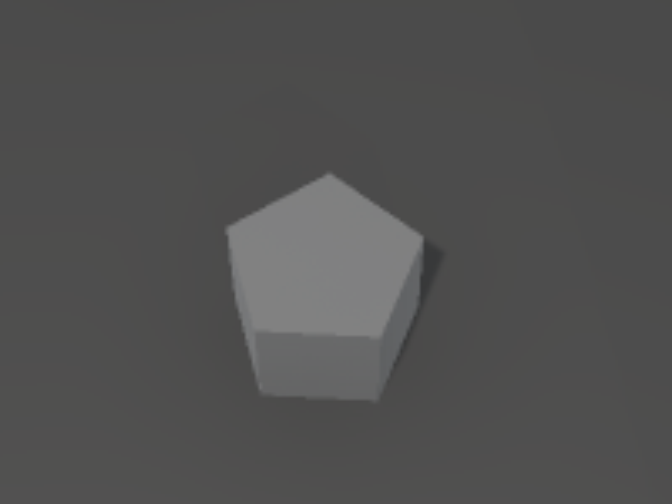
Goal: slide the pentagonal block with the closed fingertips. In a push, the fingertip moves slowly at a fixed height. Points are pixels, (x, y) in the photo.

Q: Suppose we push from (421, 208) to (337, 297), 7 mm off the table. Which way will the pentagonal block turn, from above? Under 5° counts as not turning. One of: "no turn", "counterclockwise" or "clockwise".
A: no turn
